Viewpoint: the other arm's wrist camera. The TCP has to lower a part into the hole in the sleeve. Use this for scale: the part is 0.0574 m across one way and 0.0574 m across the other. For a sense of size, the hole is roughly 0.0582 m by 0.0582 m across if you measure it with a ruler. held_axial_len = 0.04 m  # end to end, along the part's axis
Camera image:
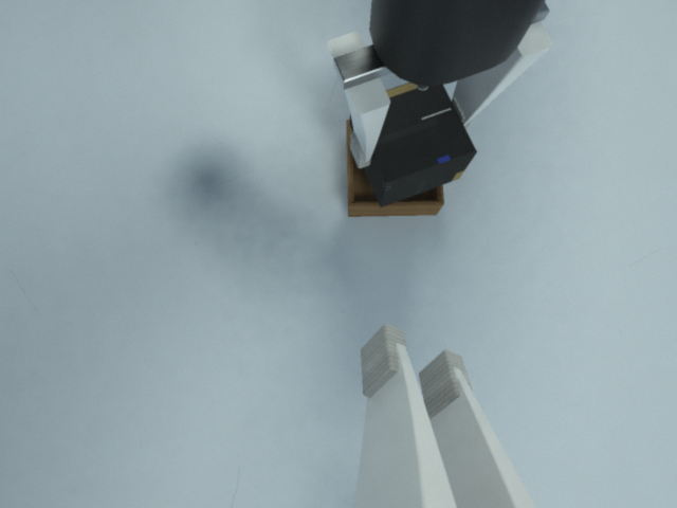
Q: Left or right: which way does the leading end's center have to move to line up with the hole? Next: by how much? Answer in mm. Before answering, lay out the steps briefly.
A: Leading end at (403, 157), hole at (394, 160)
Gap along the axis ≈ 7.1 mm
Pushed straight in, it lands at (401, 162)
Its miss has a component of 7.6 px right
Scale that way ≈ 1.42 px/mm
Offset = 7.6 / 1.42 = 5.4 mm
So: Left, 5.4 mm

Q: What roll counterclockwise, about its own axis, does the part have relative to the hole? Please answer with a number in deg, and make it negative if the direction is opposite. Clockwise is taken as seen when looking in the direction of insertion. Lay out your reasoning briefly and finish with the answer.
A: Across its leading end, its midline runs from (365, 170) to (440, 144)
Matched to the hole, that would run from (363, 158) to (443, 156)
So it's rolled about 20° counterclockwise
So: +20

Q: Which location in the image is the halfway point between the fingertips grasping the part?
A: (408, 138)

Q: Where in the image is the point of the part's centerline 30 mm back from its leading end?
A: (410, 134)

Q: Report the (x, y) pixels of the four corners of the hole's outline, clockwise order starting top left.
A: (352, 124), (432, 122), (438, 198), (354, 200)

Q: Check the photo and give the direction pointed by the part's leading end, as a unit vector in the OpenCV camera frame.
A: [0.01, 0.23, 0.97]
